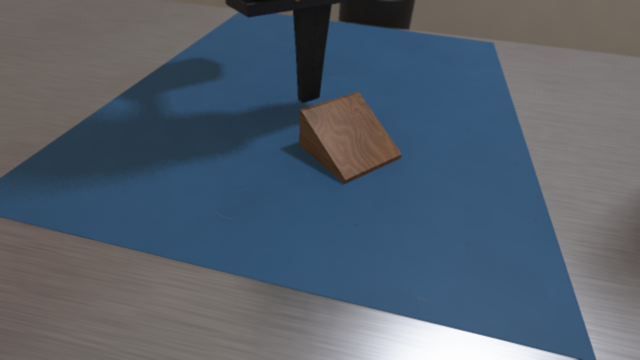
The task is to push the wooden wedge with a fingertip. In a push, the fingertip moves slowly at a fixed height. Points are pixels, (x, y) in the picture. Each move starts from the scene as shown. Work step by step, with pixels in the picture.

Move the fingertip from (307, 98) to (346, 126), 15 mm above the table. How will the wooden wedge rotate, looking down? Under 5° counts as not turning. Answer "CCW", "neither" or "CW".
Center of mass: (344, 135)
The line of the push goes through the center of mass.
That leaves almost no lever to turn it.
Answer: neither

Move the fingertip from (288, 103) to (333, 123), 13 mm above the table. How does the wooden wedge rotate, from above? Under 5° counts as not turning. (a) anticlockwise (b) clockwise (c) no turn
Center of mass: (344, 135)
The line of the push goes through the center of mass.
That leaves almost no lever to turn it.
Answer: c
